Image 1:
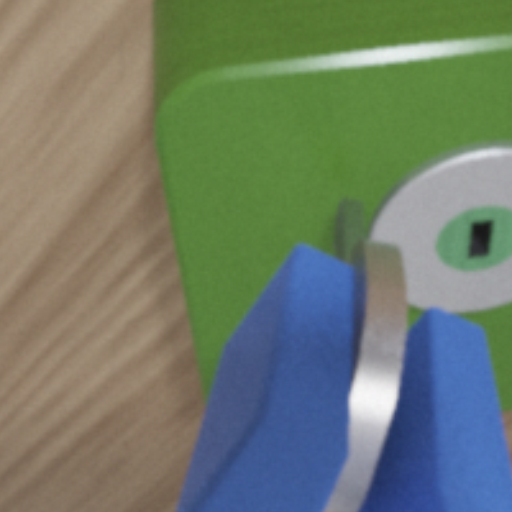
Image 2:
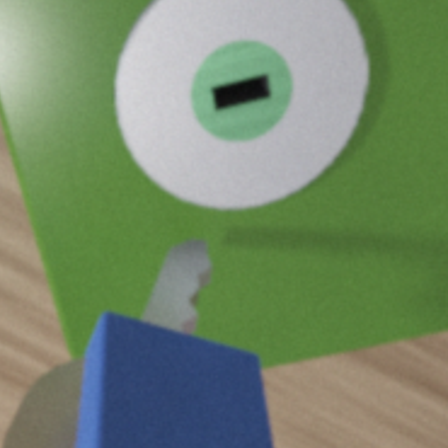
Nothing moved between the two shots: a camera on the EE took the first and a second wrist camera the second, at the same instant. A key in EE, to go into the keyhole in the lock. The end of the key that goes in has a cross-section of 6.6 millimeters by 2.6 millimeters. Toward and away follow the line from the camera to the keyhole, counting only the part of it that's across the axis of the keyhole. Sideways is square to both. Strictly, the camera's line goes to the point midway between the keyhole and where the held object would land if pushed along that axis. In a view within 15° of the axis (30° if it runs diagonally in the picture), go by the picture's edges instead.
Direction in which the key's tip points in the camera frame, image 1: [0.06, -0.48, 0.87]
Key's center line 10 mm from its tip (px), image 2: (182, 291)
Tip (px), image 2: (198, 247)
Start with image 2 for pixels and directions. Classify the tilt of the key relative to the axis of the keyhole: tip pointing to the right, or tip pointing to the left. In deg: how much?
19.6° right
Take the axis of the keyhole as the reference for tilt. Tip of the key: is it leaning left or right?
Right.
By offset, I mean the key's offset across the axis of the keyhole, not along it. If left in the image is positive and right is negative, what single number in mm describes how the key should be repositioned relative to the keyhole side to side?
-11.9 mm
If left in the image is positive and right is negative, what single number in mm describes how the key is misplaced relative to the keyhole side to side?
+11.9 mm
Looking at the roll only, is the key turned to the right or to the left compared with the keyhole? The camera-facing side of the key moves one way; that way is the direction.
Right
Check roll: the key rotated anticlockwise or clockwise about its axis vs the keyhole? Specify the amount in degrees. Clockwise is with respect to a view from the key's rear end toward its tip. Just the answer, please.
15.1° clockwise
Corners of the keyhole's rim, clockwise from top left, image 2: (210, 87), (268, 73), (271, 97), (215, 111)
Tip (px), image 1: (346, 212)
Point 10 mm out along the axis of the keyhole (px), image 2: (253, 114)
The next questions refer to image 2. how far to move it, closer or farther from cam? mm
closer, 17.1 mm
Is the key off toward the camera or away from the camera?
away from the camera
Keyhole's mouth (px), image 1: (480, 239)
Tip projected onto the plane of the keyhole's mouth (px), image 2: (197, 244)
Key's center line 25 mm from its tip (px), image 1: (351, 306)
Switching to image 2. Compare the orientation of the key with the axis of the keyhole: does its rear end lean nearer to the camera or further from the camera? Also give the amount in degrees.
3.8° further
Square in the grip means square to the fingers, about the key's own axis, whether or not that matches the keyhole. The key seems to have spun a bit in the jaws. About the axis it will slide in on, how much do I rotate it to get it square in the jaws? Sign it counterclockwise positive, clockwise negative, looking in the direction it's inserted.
-17.1°
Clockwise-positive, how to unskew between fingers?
+17.1°
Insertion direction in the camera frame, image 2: [0.03, -0.50, 0.87]
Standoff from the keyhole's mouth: 1.1 mm
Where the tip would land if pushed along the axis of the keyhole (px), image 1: (345, 207)
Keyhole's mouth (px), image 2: (241, 92)
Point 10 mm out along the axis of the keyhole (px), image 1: (498, 291)
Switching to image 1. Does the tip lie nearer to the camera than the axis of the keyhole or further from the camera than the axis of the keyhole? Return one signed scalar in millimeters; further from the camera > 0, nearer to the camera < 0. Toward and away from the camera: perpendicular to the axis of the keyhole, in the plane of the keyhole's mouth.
-13.1
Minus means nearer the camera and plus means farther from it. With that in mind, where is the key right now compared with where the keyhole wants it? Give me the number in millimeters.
-13.1 mm
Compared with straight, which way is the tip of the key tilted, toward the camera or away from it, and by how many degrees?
Away from the camera, 19.8°
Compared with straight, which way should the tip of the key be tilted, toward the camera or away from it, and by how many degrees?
Toward the camera, 19.8°
